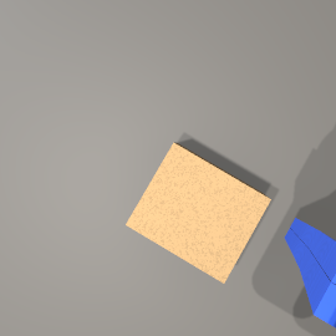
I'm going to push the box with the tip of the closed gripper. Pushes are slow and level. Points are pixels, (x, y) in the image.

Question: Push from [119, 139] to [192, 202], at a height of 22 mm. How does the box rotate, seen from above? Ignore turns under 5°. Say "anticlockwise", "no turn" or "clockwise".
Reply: no turn
